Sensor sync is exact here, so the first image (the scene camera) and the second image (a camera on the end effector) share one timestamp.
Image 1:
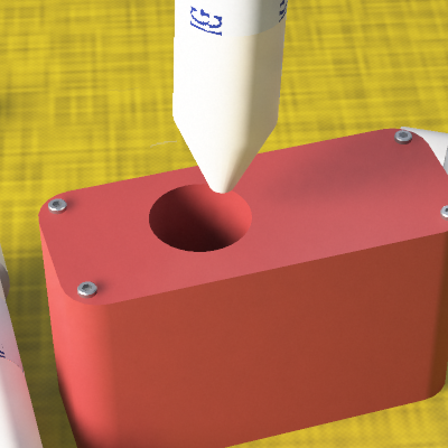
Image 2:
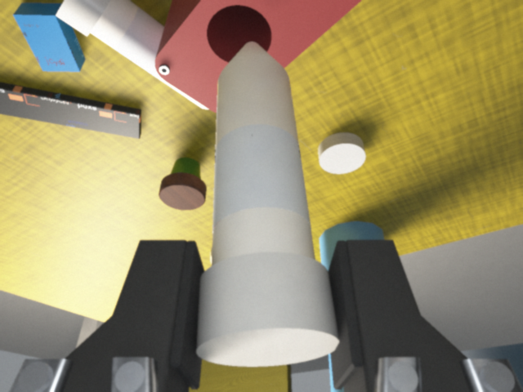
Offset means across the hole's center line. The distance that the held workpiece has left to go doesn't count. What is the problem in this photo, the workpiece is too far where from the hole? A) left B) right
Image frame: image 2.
B
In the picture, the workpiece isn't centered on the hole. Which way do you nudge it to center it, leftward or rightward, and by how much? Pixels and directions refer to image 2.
Leftward, 4.9 mm
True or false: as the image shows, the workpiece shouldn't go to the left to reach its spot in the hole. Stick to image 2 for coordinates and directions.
False
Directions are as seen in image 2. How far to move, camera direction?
2.4 mm away from the camera.
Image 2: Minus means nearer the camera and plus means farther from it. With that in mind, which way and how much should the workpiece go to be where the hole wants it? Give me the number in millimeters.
+2.4 mm
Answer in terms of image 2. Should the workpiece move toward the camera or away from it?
away
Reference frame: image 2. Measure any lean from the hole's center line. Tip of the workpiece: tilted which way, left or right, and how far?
3° to the left
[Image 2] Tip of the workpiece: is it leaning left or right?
Left.
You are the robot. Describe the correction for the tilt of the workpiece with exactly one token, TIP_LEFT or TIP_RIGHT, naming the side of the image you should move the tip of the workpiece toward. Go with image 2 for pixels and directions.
TIP_RIGHT
